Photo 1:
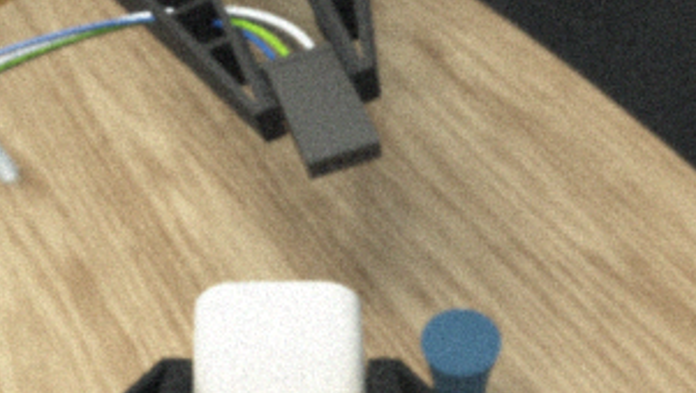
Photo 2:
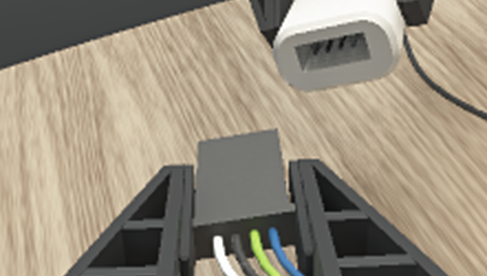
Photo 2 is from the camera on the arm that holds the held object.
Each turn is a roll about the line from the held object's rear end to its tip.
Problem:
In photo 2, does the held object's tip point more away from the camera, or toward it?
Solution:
away
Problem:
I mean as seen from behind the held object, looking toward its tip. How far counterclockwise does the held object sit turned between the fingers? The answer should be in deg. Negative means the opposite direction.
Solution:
7.4
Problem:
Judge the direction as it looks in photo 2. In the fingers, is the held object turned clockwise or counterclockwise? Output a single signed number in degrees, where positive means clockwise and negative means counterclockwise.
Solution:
-7.4
